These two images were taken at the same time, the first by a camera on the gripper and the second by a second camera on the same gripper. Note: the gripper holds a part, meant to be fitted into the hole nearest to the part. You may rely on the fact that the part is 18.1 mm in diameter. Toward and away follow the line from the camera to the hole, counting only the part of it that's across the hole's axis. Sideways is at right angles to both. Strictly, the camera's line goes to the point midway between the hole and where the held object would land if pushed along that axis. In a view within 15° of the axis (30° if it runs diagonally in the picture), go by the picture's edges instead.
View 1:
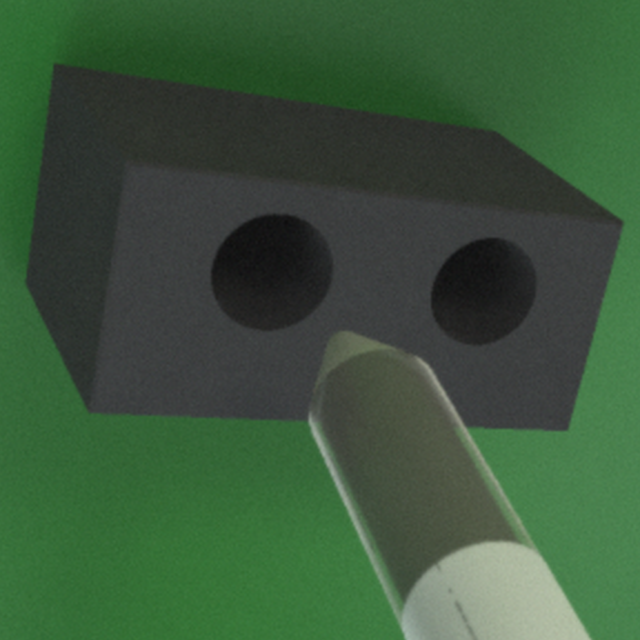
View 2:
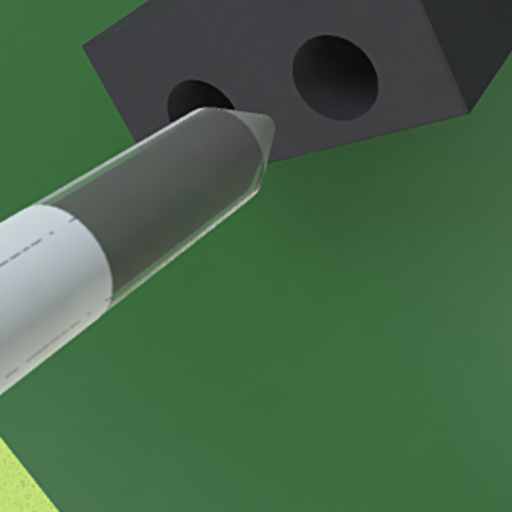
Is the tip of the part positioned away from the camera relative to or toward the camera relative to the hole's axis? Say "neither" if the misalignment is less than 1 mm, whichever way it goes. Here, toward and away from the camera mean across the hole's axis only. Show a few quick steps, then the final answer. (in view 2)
View 2: leading end at [264, 126], hole at [334, 78]
View 1: leading end at [343, 344], hole at [273, 273]
Let g be the gap along the axis, d the offset away from view 2's camera, and s the offset to the right in view 2
s ≈ -3.3 mm
In view 2 it looks 15.2 mm out along the axis: 0.59 g + 0.81 d + 0.01 s = 15.2
In view 1 it looks 1.1 mm across the axis (right is positive): 0.92 d + 0.39 s = 1.1
Solving: g = 22.3 mm, d = 2.6 mm
Answer: away
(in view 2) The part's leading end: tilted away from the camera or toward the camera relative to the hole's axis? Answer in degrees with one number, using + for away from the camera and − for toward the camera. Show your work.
If it were straight, the part would be seen about 41° from end-on
It's seen about 36° from end-on
Its tail end leans 41 - 36 = 5° toward the camera, so its leading end points away from the camera
Answer: 5
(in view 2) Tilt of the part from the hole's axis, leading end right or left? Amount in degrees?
right, 6°
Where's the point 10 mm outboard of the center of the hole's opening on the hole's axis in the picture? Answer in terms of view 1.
[293, 297]
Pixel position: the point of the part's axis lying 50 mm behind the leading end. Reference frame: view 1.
[455, 560]
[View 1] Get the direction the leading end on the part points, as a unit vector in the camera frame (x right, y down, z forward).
[-0.40, -0.56, 0.73]
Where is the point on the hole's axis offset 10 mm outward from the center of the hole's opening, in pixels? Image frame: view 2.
[313, 101]
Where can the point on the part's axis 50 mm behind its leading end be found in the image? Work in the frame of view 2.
[96, 239]
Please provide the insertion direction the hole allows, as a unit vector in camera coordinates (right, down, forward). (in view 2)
[0.46, -0.51, 0.73]
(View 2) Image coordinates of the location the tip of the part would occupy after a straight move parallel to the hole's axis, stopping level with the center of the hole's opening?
[315, 74]
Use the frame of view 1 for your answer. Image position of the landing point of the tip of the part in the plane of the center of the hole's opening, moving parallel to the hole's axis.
[294, 287]
